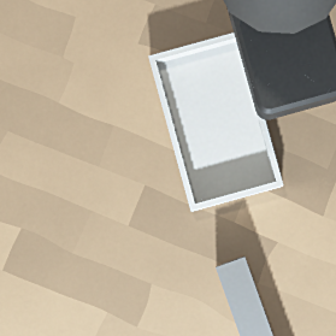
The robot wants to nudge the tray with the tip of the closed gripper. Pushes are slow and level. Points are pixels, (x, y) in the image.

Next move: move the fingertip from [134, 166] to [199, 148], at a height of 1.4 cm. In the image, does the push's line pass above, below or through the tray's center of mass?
Below it

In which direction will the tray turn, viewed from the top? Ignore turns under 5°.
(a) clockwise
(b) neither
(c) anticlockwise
c
